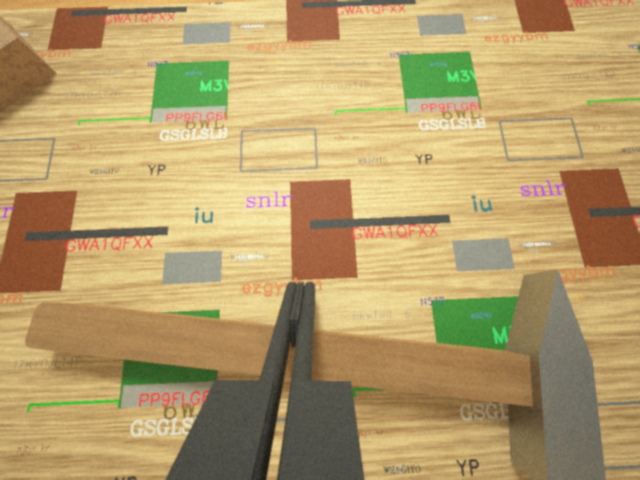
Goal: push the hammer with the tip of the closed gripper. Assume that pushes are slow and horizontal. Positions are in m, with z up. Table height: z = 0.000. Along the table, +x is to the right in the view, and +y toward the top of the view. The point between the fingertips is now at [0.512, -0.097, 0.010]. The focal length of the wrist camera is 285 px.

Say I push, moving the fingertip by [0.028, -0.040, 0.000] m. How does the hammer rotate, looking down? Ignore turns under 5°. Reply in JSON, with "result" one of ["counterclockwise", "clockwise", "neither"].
{"result": "counterclockwise"}
